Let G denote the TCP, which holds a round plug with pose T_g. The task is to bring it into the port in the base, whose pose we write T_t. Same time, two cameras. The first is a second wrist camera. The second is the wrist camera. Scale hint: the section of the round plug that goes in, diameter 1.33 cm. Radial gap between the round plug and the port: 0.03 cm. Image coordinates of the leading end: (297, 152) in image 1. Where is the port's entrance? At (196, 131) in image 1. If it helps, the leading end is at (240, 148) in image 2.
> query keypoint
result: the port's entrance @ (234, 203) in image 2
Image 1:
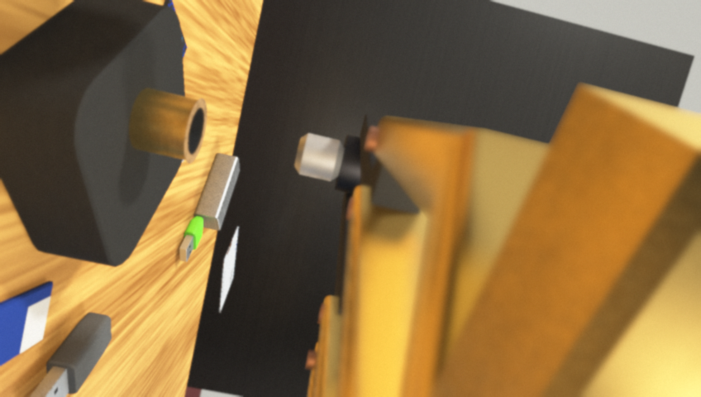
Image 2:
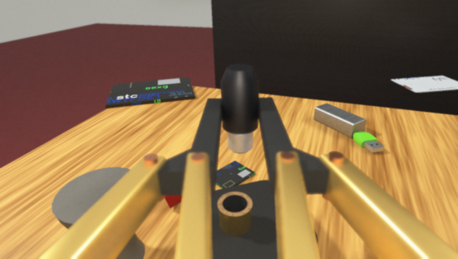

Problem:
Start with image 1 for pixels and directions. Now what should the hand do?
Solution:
Move the round plug 0.6 mm toward the bottom of the picture and 10.0 mm nearer to the camera. Then push it straight in.

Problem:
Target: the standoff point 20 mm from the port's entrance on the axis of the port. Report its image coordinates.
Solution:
(264, 146)

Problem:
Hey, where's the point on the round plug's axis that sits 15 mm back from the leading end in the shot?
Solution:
(344, 162)

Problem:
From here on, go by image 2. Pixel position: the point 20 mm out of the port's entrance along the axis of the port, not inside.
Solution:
(234, 173)

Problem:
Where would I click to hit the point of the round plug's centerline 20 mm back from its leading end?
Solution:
(240, 114)

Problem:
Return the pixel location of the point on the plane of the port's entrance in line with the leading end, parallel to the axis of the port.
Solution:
(240, 191)

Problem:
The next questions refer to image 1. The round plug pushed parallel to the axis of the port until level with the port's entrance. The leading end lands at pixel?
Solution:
(205, 131)

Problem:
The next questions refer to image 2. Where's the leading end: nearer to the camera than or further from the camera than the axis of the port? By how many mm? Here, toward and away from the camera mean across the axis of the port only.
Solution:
further, 9.4 mm
